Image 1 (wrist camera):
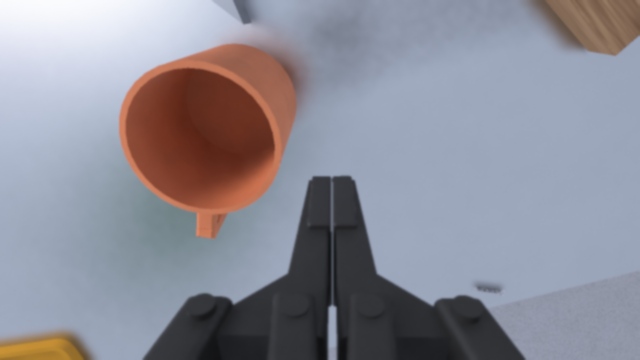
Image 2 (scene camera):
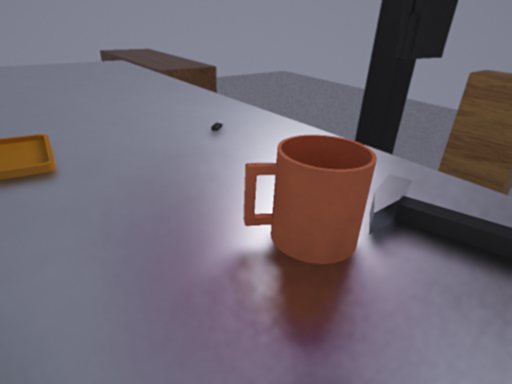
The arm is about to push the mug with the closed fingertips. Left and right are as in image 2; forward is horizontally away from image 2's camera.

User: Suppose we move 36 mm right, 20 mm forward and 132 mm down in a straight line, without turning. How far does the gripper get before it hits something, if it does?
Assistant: All the way
